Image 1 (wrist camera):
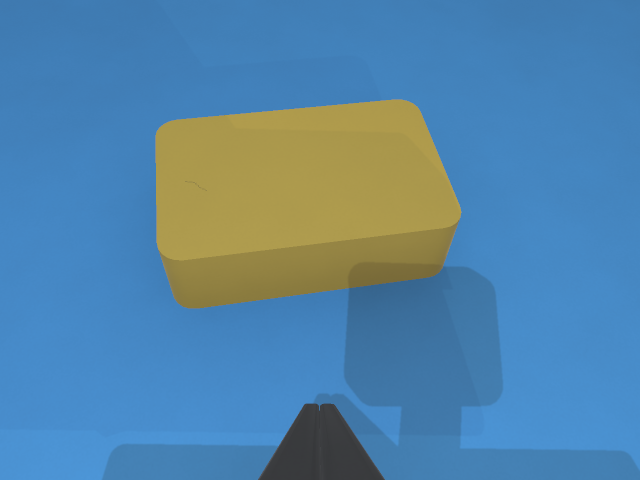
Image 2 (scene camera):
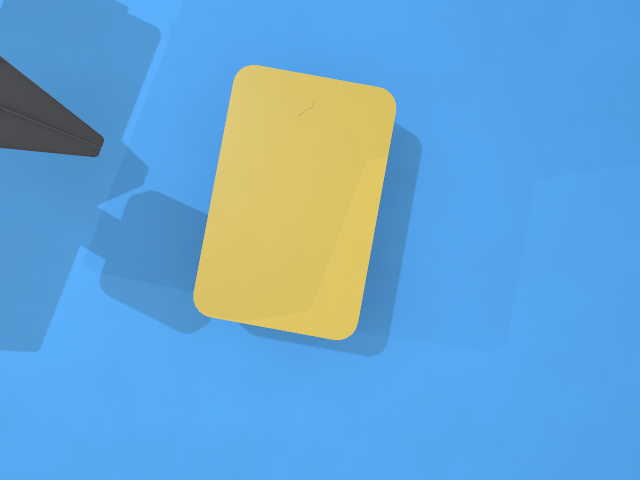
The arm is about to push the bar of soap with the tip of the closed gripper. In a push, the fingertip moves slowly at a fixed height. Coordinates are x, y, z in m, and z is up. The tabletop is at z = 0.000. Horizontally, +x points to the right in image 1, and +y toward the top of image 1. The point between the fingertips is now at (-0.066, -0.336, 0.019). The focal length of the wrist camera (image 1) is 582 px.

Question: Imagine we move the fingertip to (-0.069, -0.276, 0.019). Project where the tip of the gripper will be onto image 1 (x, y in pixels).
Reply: (307, 225)

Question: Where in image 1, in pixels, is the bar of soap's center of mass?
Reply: (301, 197)

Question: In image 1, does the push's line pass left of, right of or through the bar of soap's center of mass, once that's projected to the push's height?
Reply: Through it

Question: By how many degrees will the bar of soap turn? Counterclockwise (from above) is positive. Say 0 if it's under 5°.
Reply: 0

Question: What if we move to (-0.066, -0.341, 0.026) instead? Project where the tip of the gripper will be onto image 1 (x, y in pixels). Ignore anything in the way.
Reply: (320, 421)
